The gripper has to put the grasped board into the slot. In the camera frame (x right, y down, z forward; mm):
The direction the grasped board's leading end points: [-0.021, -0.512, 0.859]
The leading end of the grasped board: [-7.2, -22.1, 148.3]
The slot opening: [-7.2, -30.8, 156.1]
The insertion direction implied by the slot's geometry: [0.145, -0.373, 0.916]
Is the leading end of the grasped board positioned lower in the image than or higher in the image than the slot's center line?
Lower

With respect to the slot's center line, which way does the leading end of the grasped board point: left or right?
Left

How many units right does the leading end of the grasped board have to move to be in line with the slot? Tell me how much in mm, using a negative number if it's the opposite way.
-1.6

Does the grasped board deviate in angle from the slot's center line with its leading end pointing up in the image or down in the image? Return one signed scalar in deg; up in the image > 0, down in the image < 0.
+9
